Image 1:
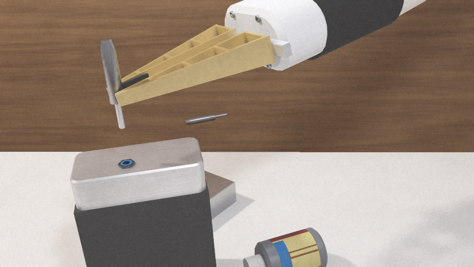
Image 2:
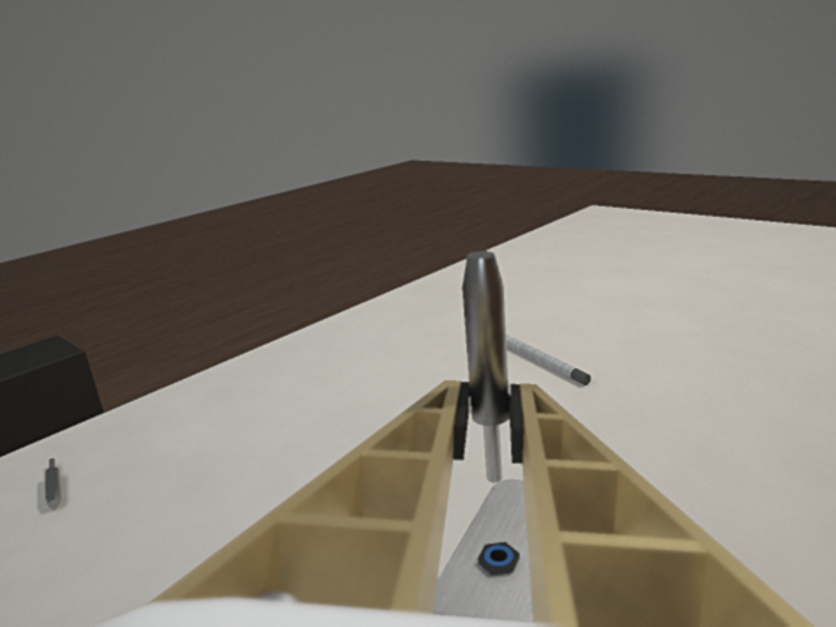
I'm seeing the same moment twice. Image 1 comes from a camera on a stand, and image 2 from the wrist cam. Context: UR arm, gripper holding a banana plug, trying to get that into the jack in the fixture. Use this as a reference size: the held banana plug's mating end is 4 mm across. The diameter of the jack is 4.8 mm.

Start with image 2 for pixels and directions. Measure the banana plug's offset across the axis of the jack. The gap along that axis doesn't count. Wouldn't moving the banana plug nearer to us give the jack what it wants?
No
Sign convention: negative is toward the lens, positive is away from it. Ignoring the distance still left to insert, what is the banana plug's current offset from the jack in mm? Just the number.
-1
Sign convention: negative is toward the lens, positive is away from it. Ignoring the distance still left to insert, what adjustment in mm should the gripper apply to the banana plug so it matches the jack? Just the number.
1
